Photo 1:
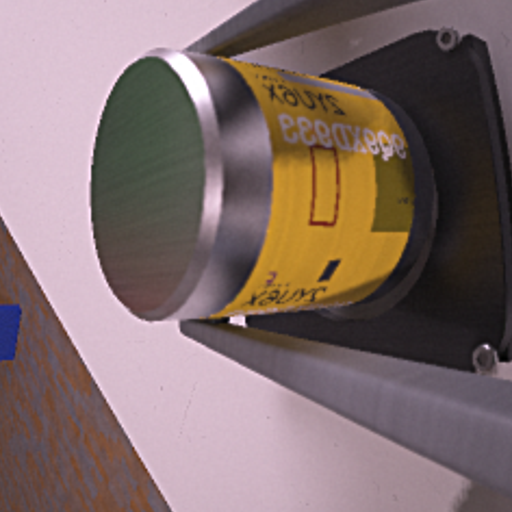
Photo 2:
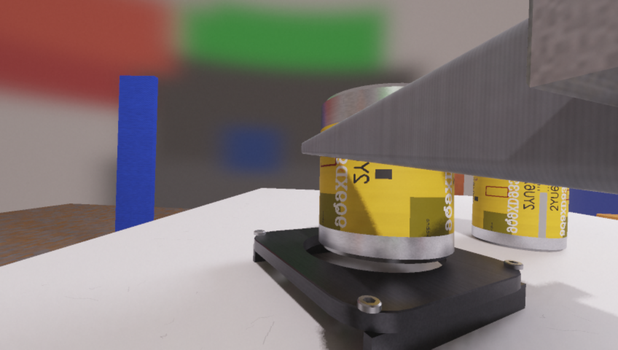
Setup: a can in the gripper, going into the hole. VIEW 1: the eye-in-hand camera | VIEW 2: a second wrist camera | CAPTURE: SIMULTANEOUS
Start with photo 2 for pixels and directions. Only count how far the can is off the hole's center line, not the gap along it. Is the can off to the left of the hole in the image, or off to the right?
It's off to the right.
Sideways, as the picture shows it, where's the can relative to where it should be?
Too far right
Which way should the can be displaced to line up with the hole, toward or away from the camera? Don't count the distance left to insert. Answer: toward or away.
away
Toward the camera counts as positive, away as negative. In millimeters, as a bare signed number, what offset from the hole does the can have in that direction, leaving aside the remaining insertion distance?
2
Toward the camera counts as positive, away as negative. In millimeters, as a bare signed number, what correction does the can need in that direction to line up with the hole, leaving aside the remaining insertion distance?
-2
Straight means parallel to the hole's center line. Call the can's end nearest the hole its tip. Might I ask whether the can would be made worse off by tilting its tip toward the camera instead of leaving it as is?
Yes
